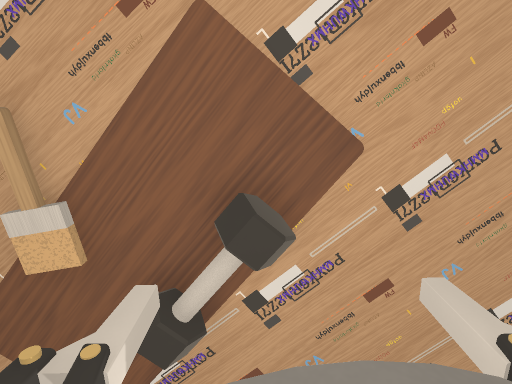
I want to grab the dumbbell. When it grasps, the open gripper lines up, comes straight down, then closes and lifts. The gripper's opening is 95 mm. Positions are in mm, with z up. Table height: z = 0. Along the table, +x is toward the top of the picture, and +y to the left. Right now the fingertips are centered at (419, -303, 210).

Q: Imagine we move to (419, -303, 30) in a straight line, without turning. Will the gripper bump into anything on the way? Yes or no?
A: No
